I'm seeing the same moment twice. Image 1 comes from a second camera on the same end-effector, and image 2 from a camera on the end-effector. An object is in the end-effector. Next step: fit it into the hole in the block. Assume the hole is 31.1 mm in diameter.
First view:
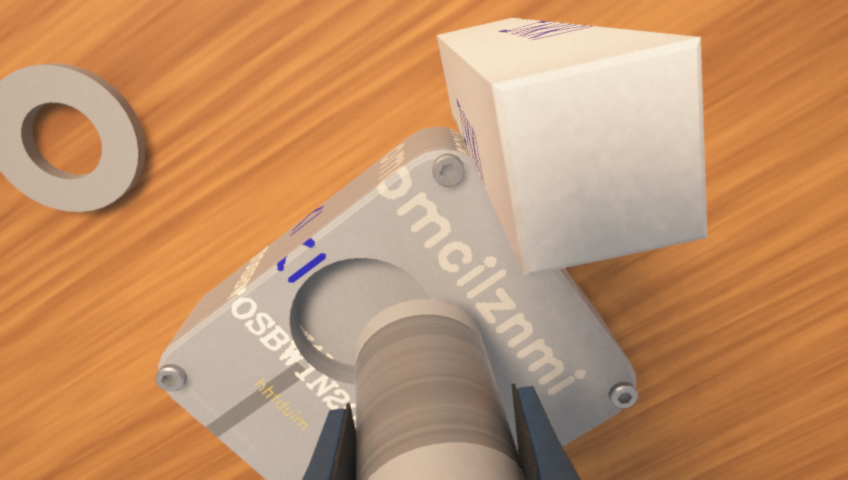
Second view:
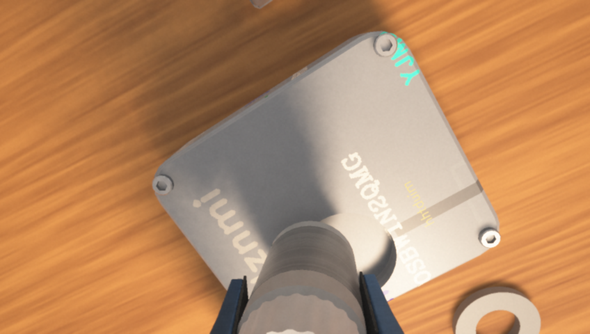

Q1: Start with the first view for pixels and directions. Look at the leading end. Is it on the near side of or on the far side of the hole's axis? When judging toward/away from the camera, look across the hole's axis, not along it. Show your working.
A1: The first view: leading end at (418,345), hole at (362,324)
The second view: leading end at (311,260), hole at (347,258)
Let g be the gap along the axis, d the offset away from the first view's camera, and s the offset to the right in the first view
s ≈ 11.8 mm
In the first view it looks 2.9 mm out along the axis: 0.5 g + 0.86 d - 0.08 s = 2.9
In the second view it looks -1.3 mm out along the axis: 0.5 g - 0.81 d - 0.32 s = -1.3
Solving: g = 6.3 mm, d = 0.8 mm
=> Far side

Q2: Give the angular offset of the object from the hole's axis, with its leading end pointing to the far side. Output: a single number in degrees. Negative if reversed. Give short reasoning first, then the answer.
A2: If it were straight, the object would be seen about 32° from end-on
It's seen about 40° from end-on
Its tail end leans 40 - 32 = 8° to the far side, so its leading end points to the near side
=> -8

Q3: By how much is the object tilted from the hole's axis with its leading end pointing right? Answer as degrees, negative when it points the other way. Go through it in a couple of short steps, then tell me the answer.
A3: Leading end at (418,345)
30 mm back along its center line: (437,465)
If it were straight, that would be at (422,448)
The difference has a component of 16.3 px right
At about 6.28 px/mm, that's 16.3 / 6.28 = 2.6 mm
Its tail end leans asin(2.6 / 30) = 5° that way, so its leading end points left
=> -5

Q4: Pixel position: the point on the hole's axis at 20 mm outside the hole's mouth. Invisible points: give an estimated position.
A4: (355,380)

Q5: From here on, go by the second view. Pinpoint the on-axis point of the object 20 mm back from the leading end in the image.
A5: (307,290)

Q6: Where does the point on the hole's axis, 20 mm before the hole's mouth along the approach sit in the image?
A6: (355,295)

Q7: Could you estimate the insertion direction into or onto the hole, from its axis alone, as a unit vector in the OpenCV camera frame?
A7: [0.02, -0.29, 0.96]

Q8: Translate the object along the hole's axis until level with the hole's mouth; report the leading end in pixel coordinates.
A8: (311,250)

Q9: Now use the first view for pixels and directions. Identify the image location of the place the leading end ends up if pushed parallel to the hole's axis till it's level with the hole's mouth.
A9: (417,329)
